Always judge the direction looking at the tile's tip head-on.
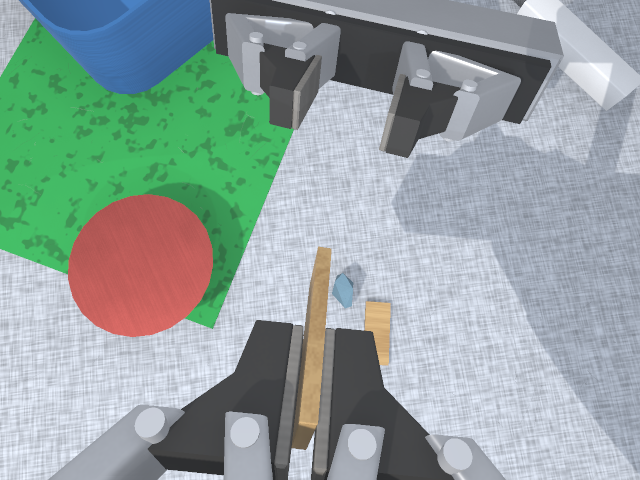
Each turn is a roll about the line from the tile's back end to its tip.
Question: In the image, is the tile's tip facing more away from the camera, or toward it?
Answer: away
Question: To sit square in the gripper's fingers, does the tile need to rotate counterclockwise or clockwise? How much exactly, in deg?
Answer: clockwise, 5°
